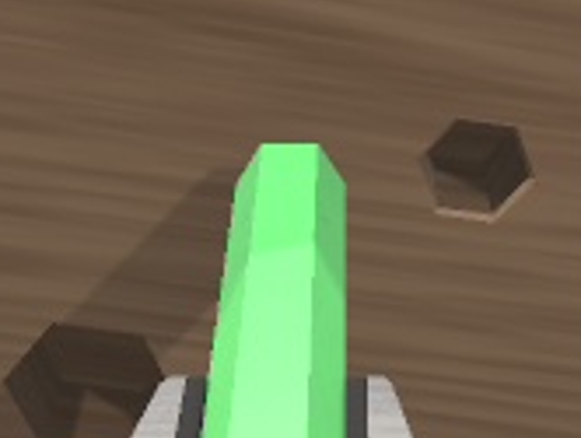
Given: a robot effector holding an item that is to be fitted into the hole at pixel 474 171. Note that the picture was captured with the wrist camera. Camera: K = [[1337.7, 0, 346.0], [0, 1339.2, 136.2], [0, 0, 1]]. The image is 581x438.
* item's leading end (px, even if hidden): x=290, y=181
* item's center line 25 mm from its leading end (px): x=283, y=281
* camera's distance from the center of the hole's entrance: 19.3 cm
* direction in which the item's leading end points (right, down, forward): [0.00, -0.46, 0.89]
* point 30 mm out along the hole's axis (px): x=495, y=279
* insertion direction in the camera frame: [0.00, -0.42, 0.91]
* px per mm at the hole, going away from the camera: 6.2
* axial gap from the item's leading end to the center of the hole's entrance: 8 mm
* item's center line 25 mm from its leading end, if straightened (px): x=282, y=274
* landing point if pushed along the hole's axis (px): x=292, y=157
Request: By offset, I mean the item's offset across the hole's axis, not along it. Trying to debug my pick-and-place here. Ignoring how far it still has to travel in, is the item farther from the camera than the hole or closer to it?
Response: Closer
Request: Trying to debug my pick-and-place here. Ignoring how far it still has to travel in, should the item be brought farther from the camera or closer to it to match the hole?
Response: Farther
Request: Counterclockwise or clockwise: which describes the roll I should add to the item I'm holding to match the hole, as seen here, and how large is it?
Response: Clockwise, 9°.
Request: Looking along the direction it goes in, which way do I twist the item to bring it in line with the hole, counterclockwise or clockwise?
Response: Twist it 9° clockwise.
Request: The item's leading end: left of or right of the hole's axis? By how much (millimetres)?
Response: 26 mm left
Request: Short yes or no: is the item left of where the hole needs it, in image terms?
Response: Yes
